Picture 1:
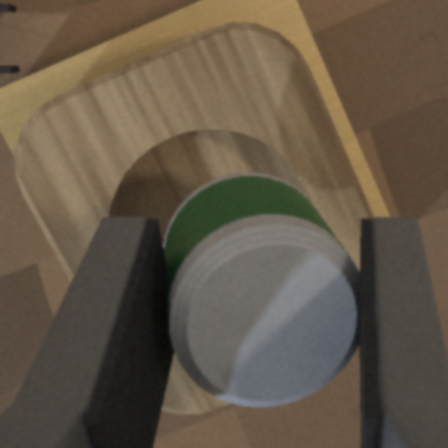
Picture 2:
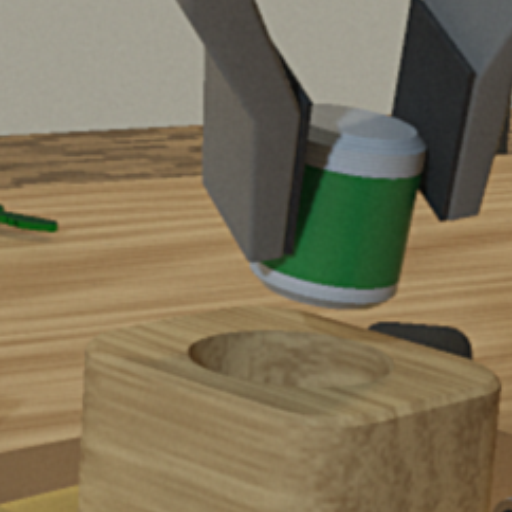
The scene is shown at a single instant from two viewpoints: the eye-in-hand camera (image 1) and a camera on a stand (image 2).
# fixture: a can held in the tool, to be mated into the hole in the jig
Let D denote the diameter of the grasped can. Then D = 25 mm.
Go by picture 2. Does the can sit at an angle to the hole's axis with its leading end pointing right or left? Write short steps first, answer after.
Leading end at (321,288)
20 mm back along its center line: (343,174)
If it were straight, that would be at (329,170)
The difference has a component of 13.8 px right
At about 6.09 px/mm, that's 13.8 / 6.09 = 2.3 mm
Its rear end leans asin(2.3 / 20) = 7° that way, so its leading end points left
Answer: left
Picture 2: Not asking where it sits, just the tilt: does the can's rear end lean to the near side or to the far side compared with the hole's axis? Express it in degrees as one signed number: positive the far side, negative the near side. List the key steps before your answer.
Leading end at (321,288)
20 mm back along its center line: (343,174)
If it were straight, that would be at (329,170)
The difference has a component of 1.2 px to the near side
At about 1.15 px/mm, that's 1.2 / 1.15 = 1.0 mm
Its rear end leans asin(1.0 / 20) = 3° that way, so its leading end points to the far side
Answer: -3
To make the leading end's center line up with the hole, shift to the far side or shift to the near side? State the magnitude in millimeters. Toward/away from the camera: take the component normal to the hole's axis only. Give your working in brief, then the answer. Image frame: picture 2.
Picture 2: leading end at (321,288), hole at (290,357)
Picture 1: leading end at (244,245), hole at (213,230)
Let g be the gap along the axis, d the offset away from picture 2's camera, and s the offset to the right in picture 2
s ≈ 4.3 mm
In picture 2 it looks 11.8 mm out along the axis: 0.96 g + 0.26 d = 11.8
In picture 1 it looks 2.5 mm out along the axis: 0.23 g - 0.89 d + 0.39 s = 2.5
Solving: g = 11.7 mm, d = 2.1 mm
Answer: 2.1 mm to the near side
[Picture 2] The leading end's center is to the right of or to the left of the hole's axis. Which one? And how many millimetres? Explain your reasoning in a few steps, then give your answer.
Leading end at (321,288), hole at (290,357)
Gap along the axis ≈ 11.6 mm
Pushed straight in, it lands at (316,356)
Its miss has a component of 25.5 px right
Scale that way ≈ 5.98 px/mm
Offset = 25.5 / 5.98 = 4.3 mm
Answer: 4.3 mm right
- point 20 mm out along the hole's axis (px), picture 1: (214,262)
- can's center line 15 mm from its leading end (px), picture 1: (258,282)
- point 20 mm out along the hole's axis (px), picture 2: (298,240)
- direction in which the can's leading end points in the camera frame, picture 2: [-0.17, 0.94, 0.30]
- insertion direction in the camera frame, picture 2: [-0.06, 0.97, 0.25]
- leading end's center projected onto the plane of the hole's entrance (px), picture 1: (241,229)
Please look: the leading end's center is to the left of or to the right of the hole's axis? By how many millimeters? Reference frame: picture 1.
4.7 mm right
